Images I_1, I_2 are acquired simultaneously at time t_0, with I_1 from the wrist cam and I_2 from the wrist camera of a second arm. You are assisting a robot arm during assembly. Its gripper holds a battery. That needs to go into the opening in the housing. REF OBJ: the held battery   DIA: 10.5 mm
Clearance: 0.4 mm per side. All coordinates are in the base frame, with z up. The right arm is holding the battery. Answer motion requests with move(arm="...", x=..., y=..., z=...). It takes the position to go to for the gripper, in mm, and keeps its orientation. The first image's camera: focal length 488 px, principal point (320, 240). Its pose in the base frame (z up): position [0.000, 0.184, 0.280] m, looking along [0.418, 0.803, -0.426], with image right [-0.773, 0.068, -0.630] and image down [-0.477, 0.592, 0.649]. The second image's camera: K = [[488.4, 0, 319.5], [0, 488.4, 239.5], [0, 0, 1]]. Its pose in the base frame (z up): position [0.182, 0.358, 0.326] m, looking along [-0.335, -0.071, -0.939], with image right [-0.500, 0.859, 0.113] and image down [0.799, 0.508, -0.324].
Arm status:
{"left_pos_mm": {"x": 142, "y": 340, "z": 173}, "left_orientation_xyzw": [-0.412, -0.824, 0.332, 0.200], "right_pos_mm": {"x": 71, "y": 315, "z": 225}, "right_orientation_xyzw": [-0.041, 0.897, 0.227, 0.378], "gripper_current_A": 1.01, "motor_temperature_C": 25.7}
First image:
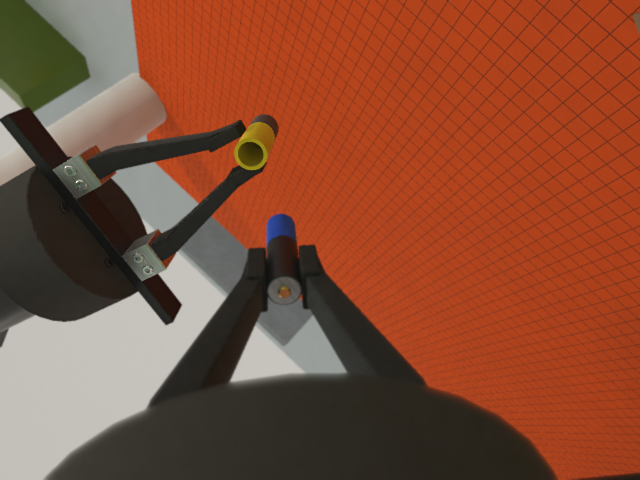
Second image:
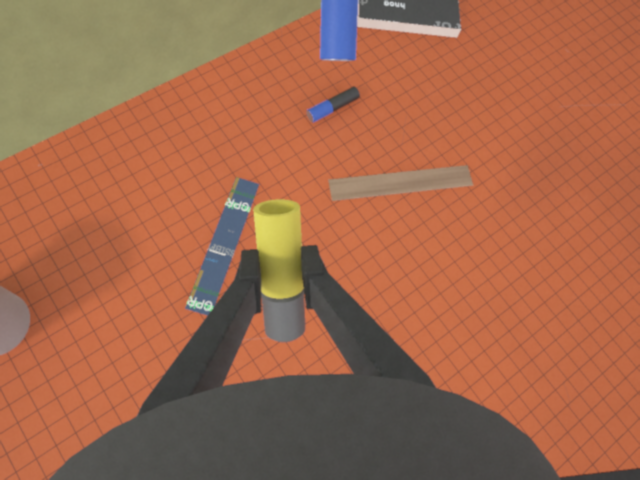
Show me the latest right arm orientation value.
[-0.041, 0.897, 0.227, 0.378]
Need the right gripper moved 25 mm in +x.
move(arm="right", x=96, y=315, z=225)
